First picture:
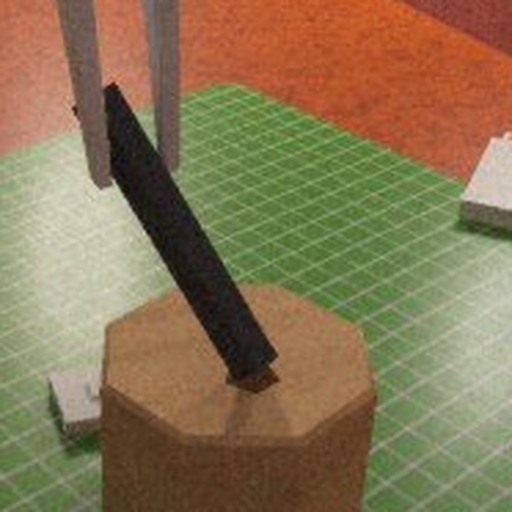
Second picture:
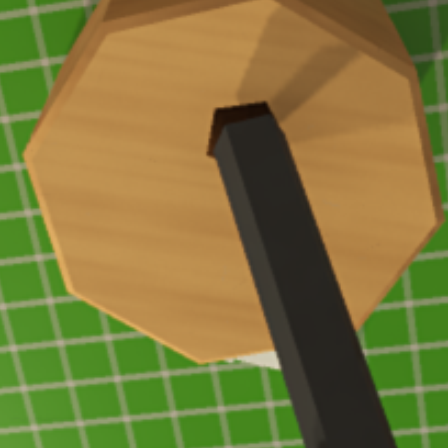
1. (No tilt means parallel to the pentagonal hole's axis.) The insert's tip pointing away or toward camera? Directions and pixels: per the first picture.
toward
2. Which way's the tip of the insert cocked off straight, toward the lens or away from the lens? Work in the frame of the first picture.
Toward
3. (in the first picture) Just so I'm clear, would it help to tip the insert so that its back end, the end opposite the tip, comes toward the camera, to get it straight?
Yes
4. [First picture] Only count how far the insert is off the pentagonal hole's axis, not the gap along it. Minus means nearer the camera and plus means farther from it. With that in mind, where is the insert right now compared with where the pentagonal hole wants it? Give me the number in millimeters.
-2 mm
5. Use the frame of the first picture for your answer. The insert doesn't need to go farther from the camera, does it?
Yes, it does.
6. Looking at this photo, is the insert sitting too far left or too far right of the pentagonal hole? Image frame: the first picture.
It's sitting too far right.
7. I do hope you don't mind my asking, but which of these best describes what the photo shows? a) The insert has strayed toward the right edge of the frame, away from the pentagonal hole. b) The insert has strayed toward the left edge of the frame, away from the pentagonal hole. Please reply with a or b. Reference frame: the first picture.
a
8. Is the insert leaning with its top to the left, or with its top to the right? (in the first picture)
Top to the left
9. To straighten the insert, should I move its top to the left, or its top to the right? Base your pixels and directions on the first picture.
Top to the right
